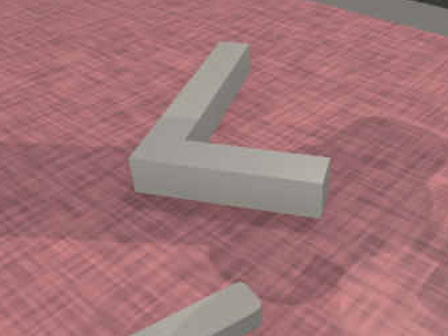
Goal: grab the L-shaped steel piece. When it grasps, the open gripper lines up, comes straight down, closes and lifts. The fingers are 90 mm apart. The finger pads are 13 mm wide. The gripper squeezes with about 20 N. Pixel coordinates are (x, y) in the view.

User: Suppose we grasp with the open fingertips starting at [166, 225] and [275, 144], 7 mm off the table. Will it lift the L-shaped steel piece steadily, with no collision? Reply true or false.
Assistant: false
